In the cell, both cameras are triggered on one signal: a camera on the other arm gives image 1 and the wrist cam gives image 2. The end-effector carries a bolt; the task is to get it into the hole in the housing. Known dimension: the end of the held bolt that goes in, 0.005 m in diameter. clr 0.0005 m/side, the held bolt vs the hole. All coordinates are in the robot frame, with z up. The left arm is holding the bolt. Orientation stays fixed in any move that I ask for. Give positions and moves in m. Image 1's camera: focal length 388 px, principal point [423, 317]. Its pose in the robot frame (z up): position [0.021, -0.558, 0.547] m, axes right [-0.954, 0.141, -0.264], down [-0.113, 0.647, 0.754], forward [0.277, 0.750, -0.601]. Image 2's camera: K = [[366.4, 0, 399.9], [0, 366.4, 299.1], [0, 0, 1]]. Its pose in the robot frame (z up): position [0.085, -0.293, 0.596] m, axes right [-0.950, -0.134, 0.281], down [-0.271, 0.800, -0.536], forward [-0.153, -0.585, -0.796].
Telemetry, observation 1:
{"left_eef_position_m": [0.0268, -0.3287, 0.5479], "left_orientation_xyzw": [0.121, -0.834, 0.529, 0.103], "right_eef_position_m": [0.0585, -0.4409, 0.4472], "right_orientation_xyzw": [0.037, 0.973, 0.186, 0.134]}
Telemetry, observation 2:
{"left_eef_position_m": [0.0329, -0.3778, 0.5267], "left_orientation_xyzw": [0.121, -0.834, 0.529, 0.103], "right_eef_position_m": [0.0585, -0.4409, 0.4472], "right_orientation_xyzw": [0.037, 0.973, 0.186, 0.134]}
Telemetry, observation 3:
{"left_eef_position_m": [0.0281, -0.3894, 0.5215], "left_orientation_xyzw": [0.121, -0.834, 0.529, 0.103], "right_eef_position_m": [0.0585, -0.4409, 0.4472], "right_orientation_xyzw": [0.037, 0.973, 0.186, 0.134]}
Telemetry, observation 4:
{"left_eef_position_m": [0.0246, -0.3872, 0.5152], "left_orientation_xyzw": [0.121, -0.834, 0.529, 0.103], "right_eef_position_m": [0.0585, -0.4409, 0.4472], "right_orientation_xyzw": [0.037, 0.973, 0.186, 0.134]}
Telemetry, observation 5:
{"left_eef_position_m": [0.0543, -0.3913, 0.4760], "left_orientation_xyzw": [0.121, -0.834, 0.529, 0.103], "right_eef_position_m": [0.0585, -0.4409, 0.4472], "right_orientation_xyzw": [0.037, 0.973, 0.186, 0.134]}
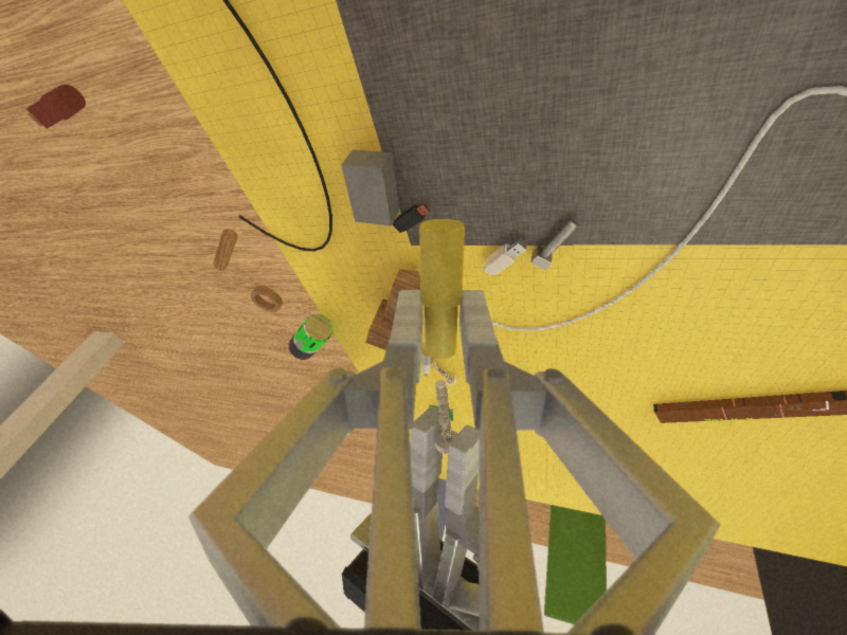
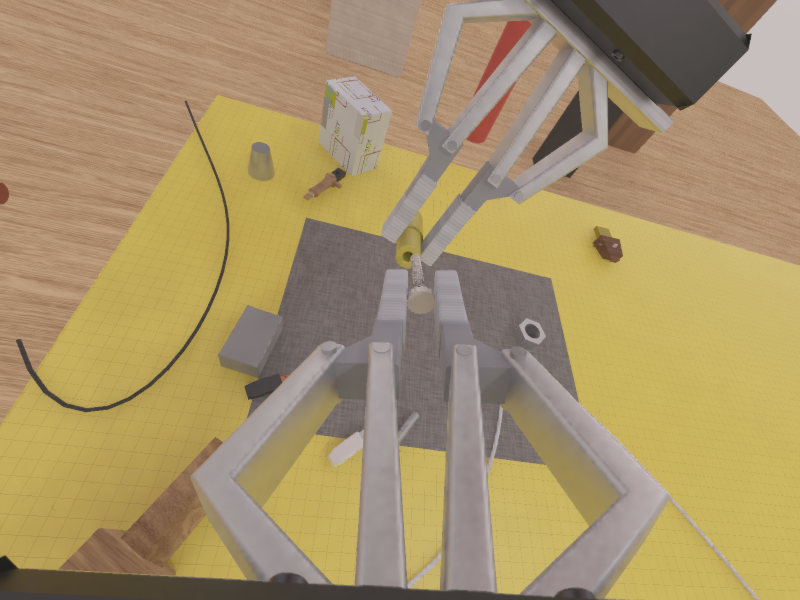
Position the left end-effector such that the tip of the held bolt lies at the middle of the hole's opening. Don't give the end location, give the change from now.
[0.0016, -0.0088, -0.0105]
